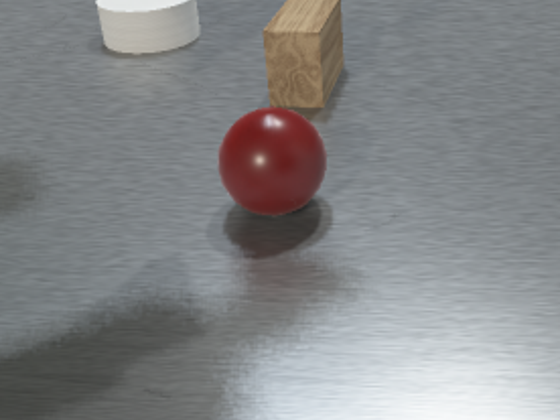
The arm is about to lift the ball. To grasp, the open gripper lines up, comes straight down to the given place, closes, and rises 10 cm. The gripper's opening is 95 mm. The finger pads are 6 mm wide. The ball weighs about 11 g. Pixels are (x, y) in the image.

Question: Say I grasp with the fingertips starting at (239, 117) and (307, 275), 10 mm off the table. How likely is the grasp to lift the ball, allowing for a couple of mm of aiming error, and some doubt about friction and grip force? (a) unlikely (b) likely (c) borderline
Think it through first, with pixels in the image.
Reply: Way in: clear.
The fingers overlap it by 23 mm from their tips.
Width at the pads: 31 mm
Once gripped, the pads press on it head-on.
Weight: about 11 g
Center of mass: (272, 161), 3 mm horizontally from the middle of where it's gripped
The pads can hold that.
Answer: b
